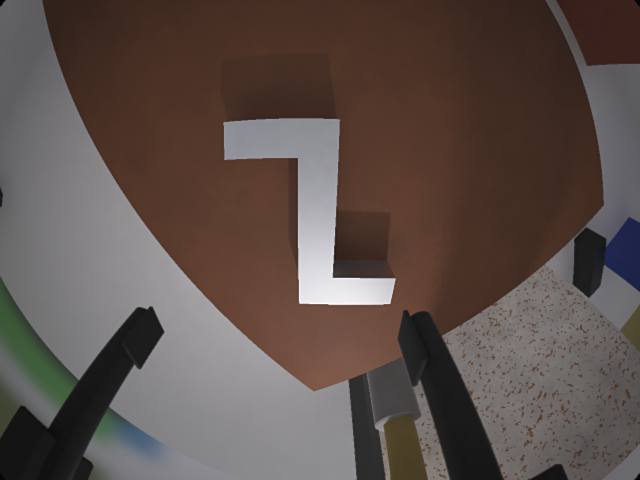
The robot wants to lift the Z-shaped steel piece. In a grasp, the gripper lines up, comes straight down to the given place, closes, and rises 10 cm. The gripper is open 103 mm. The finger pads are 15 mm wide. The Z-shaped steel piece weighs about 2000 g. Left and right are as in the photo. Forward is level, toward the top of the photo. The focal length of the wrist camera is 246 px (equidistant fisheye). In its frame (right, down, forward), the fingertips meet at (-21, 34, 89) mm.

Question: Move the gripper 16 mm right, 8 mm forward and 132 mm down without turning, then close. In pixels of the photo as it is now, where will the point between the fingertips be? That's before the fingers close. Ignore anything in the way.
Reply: (316, 209)

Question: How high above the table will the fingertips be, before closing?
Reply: 11 mm

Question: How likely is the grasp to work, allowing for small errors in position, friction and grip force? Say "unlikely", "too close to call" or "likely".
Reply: too close to call

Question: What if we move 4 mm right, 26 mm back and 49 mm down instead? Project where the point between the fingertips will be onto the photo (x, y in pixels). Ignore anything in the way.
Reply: (292, 304)

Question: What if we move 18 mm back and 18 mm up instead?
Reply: (265, 391)
